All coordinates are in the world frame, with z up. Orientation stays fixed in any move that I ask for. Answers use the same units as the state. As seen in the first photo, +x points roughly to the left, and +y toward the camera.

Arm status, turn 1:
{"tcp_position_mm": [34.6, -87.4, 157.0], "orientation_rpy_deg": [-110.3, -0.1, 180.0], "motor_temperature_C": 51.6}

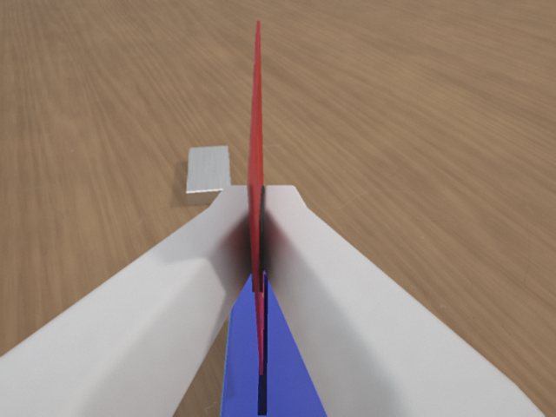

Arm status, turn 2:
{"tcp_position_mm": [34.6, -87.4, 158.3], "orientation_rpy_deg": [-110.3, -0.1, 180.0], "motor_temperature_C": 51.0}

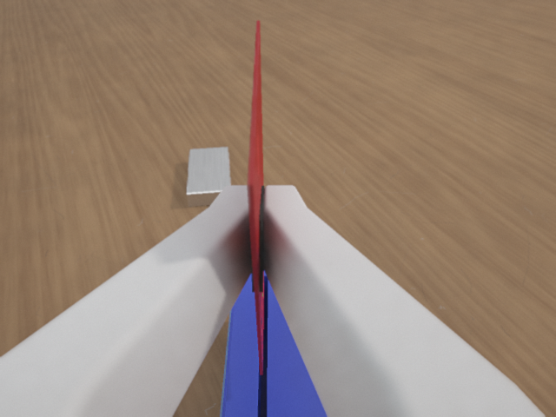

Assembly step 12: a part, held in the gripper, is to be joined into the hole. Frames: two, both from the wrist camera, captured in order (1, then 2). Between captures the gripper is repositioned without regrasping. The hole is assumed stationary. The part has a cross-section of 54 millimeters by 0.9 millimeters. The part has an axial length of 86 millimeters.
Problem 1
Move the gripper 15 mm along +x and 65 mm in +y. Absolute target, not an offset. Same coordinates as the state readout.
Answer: [49.6, -22.4, 158.3]

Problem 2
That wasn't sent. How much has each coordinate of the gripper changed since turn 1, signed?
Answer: [0.0, 0.0, 1.3]

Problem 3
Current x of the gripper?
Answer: 34.6 mm
